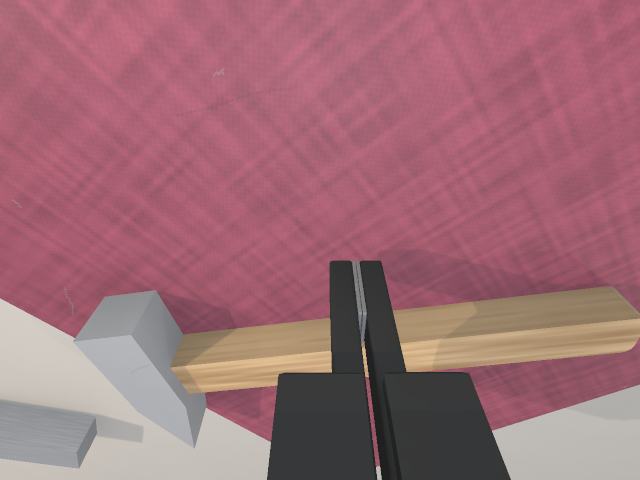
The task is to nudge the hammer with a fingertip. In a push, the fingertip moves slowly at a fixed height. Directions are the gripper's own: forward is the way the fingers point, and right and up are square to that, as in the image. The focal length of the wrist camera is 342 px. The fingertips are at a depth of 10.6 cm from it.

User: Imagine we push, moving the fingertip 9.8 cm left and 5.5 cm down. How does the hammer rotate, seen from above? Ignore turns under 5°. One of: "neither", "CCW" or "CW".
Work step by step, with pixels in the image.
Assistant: The push goes from (354, 275) to (106, 379).
In the image, it goes mostly left.
The center of mass is at (184, 365). Projected to the push's height, it's at (182, 370).
The push's line passes above the center of mass.
Pushing left, above the center of mass, turns it counterclockwise.
Answer: CCW
